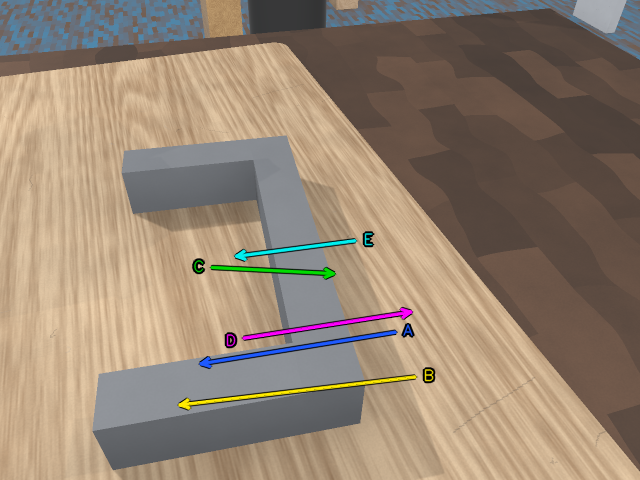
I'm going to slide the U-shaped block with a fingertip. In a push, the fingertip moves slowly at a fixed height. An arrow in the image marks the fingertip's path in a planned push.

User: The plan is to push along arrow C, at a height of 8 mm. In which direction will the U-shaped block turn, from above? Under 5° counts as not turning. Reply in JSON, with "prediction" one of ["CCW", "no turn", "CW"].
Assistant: {"prediction": "no turn"}

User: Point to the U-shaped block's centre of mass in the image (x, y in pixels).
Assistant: [250, 258]
